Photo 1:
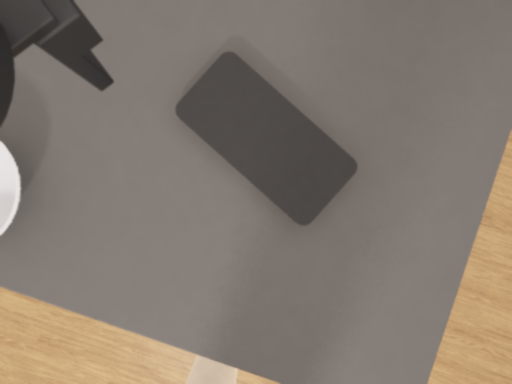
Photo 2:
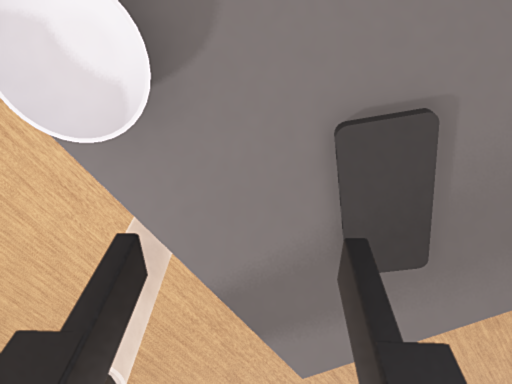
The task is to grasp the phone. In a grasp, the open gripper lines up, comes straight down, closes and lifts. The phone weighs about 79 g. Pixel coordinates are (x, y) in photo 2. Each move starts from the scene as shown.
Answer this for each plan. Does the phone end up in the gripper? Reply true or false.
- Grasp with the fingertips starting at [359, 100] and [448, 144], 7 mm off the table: false
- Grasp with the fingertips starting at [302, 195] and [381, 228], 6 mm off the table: false
